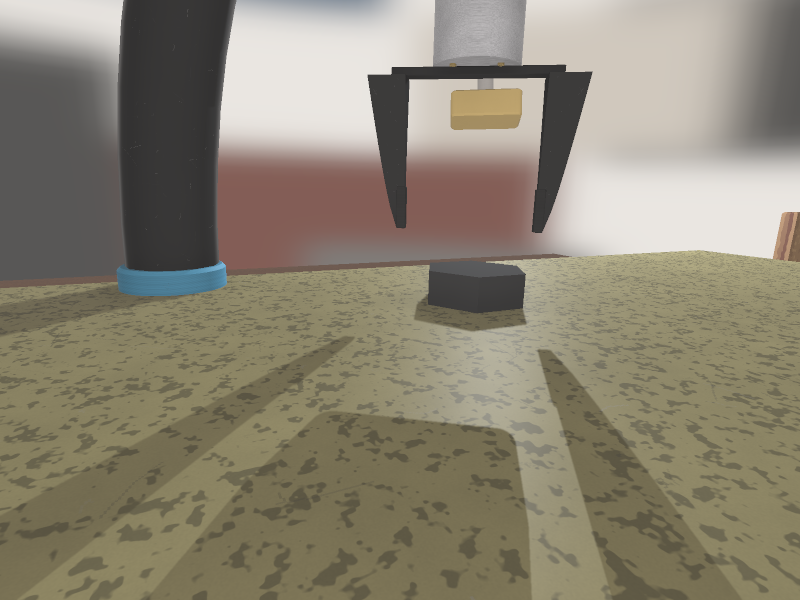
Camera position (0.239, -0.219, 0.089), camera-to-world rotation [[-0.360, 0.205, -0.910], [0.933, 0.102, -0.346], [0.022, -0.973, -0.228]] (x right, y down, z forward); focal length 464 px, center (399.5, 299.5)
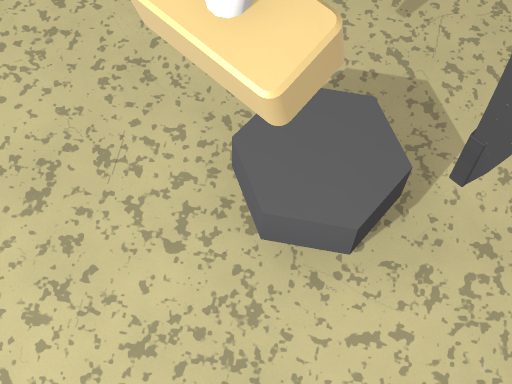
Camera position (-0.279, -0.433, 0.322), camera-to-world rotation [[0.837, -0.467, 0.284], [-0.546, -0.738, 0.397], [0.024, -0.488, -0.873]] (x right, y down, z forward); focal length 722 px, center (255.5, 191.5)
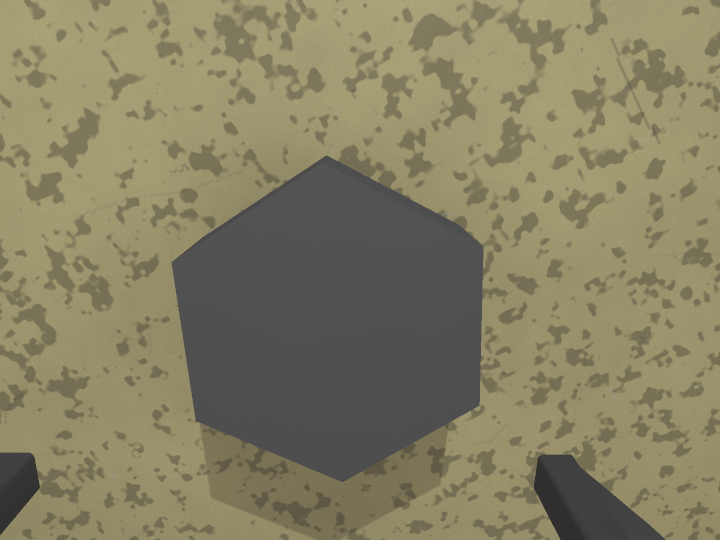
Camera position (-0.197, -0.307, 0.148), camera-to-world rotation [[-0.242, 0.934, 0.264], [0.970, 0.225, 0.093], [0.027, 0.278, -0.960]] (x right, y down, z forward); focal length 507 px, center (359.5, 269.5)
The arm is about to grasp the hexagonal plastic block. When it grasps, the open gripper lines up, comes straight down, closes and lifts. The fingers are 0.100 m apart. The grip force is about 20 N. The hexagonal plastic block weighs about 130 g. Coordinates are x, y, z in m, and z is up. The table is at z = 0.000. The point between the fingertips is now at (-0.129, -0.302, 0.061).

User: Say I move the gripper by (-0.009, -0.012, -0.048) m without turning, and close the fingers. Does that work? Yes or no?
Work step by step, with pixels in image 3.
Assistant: Open fingertips: (95, 322) and (446, 326)
Their height above the table: 0.012 m
Way in: a finger hits the hexagonal plastic block at (479, 362).
Answer: No
